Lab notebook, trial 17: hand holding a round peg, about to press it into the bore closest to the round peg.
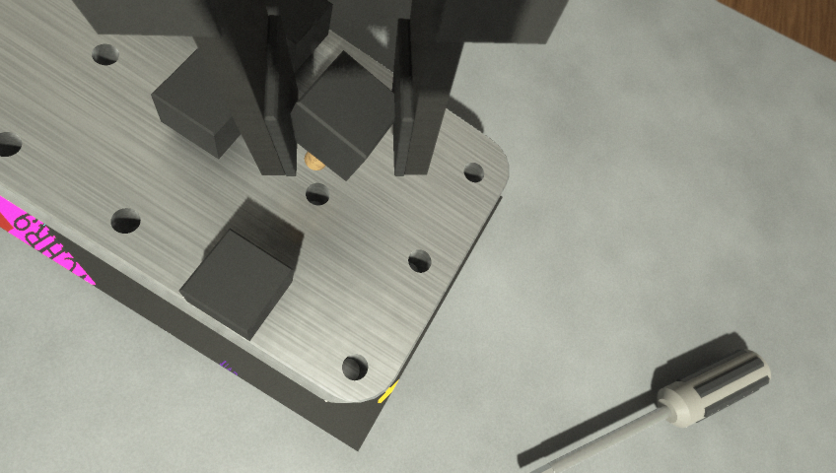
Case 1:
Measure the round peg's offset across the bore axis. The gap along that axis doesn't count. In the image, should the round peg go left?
No
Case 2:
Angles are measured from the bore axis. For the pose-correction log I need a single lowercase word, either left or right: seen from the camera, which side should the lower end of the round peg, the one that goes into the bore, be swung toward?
right
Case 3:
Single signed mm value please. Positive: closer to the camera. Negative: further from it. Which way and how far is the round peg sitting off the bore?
-4
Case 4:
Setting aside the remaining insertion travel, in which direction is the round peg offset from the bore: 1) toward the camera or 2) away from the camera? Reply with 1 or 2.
2
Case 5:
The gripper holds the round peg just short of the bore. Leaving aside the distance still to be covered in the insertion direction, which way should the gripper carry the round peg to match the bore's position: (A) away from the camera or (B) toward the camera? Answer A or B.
B
